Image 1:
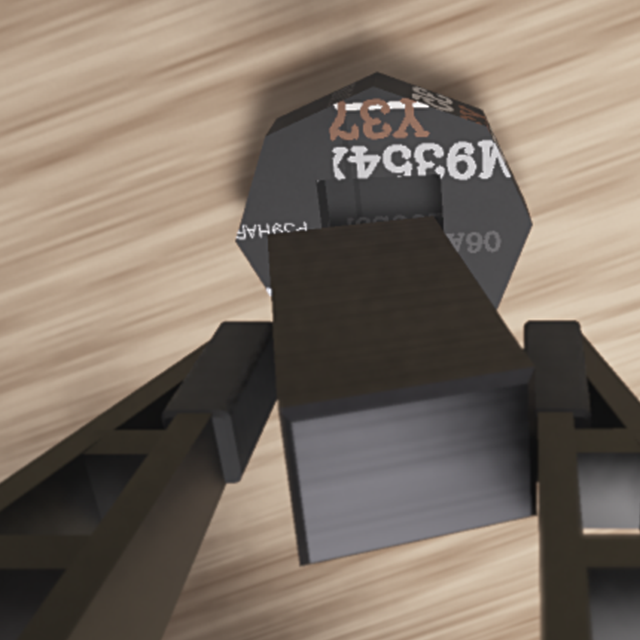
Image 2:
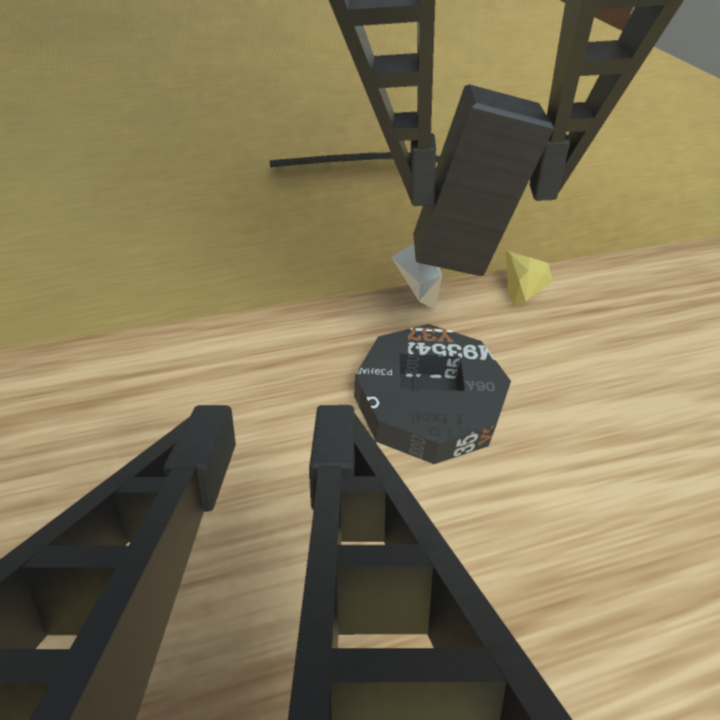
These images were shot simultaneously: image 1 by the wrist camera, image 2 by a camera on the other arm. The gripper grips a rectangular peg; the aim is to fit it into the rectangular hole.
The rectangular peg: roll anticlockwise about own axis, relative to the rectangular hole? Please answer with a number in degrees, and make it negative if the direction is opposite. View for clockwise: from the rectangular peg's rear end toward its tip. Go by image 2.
-1

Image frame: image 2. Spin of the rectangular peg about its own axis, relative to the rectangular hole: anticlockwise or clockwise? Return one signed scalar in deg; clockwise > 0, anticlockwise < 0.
+1

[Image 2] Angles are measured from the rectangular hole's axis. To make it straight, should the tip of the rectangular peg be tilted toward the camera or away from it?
The tip should be tilted 6° away from the camera.

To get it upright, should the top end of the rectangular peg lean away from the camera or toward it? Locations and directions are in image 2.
toward

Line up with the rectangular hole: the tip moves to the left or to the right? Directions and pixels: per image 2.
Right

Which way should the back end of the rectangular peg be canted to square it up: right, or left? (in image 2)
It should be canted left.

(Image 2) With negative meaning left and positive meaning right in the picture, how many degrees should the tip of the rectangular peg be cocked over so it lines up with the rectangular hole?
10°

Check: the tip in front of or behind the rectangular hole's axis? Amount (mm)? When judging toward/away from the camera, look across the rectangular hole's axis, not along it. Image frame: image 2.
8.5 mm behind

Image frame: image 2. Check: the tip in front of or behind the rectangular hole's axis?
Behind

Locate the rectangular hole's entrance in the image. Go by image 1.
(382, 219)

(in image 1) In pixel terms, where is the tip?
(356, 277)

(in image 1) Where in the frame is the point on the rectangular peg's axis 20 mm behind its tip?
(376, 339)

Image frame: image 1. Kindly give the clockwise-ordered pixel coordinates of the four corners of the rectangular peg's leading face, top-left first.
(275, 237), (425, 221), (431, 313), (288, 333)

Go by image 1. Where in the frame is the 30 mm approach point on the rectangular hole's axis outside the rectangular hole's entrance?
(373, 290)

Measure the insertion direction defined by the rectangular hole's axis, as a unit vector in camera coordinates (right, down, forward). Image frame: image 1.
[-0.11, -0.40, 0.91]

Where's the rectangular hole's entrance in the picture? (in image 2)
(431, 371)

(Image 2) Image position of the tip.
(446, 256)

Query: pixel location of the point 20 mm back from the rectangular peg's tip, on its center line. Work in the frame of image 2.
(470, 199)

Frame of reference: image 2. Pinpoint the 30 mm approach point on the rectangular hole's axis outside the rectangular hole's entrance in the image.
(444, 309)

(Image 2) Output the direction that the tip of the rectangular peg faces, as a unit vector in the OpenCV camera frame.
[-0.23, 0.70, 0.68]

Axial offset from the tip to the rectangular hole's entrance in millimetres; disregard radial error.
43.9 mm

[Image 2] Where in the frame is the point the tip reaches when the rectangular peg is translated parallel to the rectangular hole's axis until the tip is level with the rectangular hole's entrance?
(428, 353)

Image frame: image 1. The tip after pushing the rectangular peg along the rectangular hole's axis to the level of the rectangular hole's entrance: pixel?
(374, 174)

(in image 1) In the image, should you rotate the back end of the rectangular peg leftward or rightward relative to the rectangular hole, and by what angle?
Leftward, 10°

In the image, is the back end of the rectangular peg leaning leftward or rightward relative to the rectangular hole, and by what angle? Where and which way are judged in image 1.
Rightward, 10°

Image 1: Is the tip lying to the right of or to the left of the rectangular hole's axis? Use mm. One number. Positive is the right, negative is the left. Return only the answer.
-2.6
